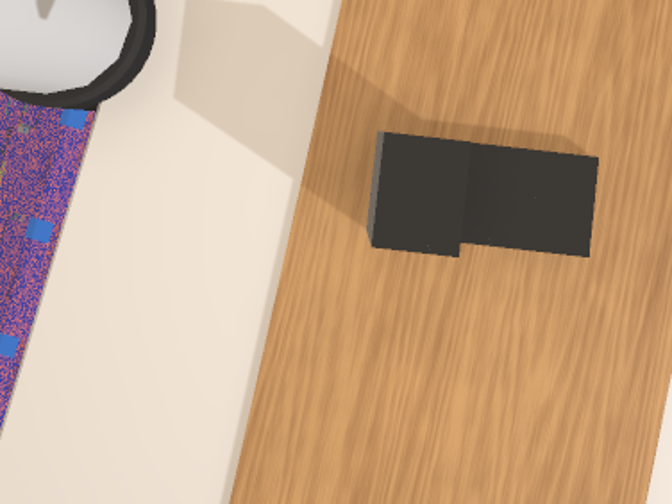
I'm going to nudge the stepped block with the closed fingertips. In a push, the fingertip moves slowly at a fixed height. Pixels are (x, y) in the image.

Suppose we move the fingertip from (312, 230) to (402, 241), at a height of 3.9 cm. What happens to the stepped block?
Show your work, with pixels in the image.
In the image, it goes mostly right.
The center of mass is at (441, 191). Projected to the push's height, it's at (446, 194).
The push's line passes below the center of mass.
Pushing right, below the center of mass, turns it counterclockwise.
Answer: It slides, and turns counterclockwise by about 25° (seen from above).
